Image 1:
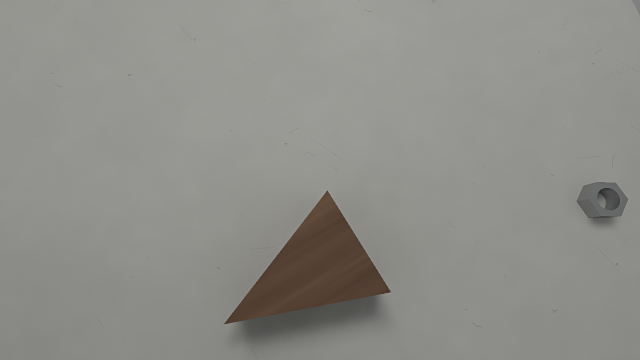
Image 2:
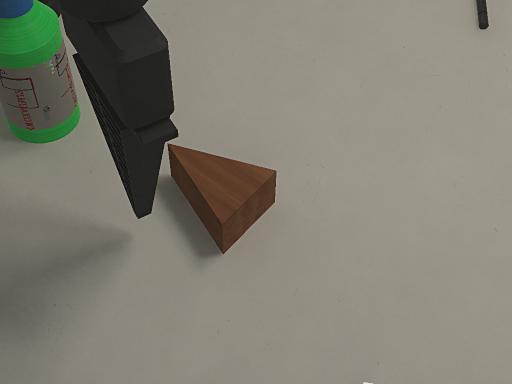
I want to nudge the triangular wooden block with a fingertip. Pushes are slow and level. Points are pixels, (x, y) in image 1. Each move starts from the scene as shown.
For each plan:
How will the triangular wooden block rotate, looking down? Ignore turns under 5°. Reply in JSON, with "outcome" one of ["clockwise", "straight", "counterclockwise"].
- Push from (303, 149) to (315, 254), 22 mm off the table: {"outcome": "clockwise"}
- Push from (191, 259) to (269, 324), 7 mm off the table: {"outcome": "counterclockwise"}
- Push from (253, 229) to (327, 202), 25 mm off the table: {"outcome": "clockwise"}
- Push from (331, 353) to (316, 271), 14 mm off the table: {"outcome": "straight"}
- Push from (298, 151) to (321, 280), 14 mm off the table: {"outcome": "clockwise"}
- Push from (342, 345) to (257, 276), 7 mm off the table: {"outcome": "clockwise"}
